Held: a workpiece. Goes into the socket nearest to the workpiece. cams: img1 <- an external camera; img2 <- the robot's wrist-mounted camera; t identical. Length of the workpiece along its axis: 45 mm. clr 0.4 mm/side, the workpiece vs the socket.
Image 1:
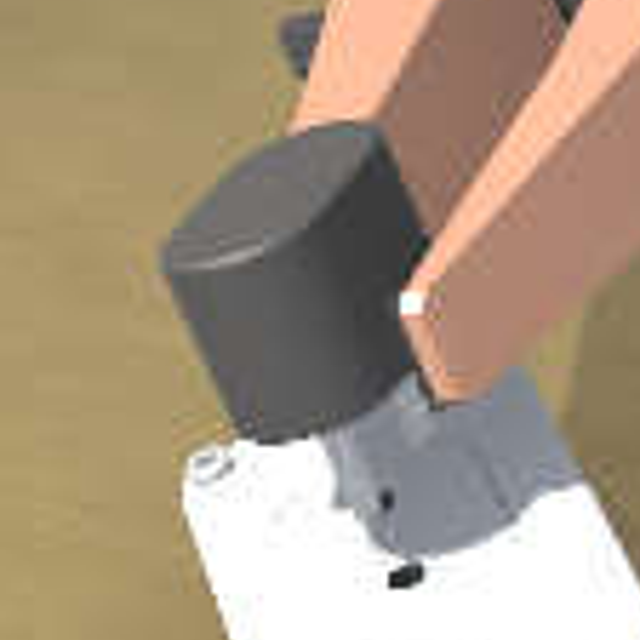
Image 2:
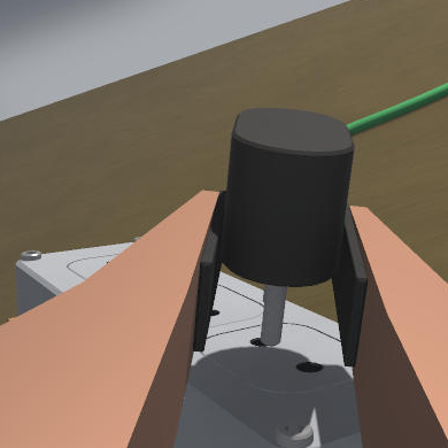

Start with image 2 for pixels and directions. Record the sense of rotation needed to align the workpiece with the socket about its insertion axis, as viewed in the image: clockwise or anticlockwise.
anticlockwise
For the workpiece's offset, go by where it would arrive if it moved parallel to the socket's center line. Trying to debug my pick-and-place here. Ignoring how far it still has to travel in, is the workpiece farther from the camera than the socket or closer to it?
Closer
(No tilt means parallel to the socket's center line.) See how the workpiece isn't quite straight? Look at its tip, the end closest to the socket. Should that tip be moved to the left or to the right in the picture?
Right
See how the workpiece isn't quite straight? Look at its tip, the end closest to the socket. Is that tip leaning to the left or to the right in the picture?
Left
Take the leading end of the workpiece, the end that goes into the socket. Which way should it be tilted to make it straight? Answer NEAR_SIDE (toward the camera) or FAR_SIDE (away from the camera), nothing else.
NEAR_SIDE
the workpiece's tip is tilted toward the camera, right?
no
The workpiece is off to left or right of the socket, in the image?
Left
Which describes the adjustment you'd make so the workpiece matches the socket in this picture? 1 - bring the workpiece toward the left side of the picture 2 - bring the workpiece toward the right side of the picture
2
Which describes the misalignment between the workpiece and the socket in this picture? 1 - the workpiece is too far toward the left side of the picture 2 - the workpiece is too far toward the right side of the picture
1
